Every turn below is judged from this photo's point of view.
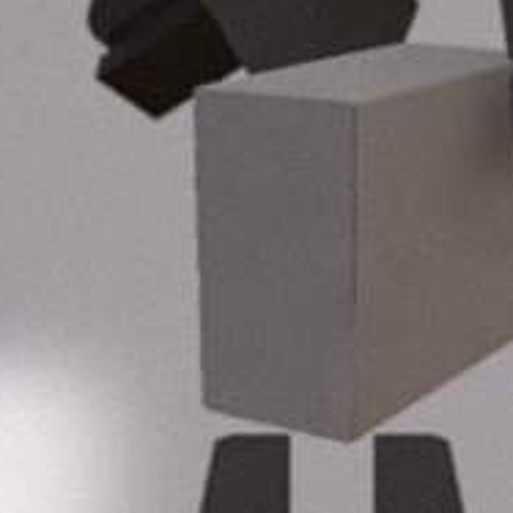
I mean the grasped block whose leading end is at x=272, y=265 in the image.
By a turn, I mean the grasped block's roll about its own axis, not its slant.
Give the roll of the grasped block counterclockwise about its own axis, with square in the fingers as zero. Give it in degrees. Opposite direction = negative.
-30
